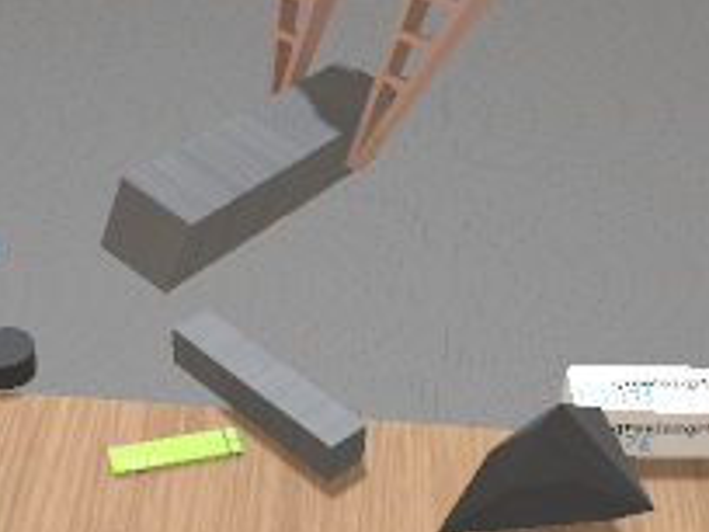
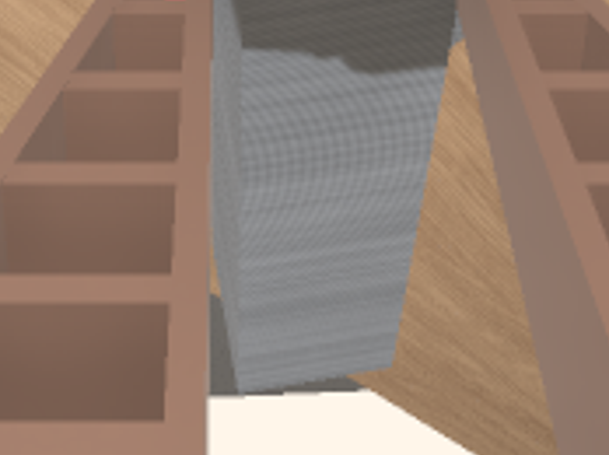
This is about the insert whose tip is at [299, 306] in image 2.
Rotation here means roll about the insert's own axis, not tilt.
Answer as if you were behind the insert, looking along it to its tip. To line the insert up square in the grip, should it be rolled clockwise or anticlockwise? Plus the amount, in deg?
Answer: 10 degrees clockwise
